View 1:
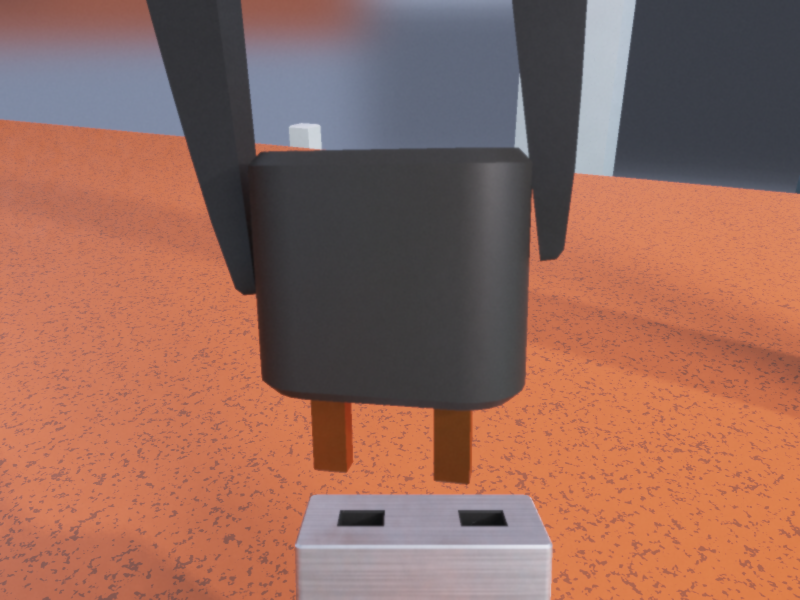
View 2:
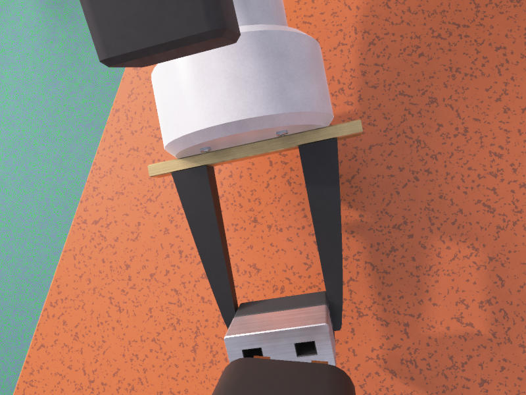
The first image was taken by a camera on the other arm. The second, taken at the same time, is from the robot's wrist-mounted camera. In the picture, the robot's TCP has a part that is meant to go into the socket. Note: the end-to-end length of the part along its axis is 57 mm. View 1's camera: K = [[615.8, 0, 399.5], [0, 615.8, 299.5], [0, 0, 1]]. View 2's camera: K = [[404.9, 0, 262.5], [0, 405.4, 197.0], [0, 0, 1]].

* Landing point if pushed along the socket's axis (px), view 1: (392, 517)
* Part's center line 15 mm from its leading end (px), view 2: (287, 384)
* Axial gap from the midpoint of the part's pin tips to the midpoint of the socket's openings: 8.4 mm
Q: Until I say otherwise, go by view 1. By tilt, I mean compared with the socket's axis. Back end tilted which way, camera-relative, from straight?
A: Toward the camera.
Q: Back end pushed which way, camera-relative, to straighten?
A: Away from the camera.
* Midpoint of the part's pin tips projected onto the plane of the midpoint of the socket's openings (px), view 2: (292, 351)
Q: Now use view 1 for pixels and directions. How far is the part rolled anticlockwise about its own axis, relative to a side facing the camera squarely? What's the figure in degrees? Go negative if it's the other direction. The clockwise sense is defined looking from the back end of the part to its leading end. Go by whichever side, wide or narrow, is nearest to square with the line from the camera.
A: -13
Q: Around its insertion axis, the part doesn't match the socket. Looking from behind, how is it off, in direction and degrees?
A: Clockwise by 12°
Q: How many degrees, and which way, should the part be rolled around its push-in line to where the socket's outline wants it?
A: 12° counterclockwise.
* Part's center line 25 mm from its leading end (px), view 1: (389, 340)
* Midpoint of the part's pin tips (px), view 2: (290, 362)
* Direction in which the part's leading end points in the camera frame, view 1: [0.01, 0.98, 0.22]
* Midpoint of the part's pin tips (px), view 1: (392, 473)
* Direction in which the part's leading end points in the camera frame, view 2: [0.15, -0.09, 0.99]
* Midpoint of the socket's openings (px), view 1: (421, 517)
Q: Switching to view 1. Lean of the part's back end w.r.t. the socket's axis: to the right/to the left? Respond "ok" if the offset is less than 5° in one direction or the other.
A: ok
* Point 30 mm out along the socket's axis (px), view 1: (422, 357)
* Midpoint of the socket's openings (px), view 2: (279, 352)
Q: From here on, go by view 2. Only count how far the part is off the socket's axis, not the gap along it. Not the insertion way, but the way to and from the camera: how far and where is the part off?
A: 1.7 mm too close to the camera
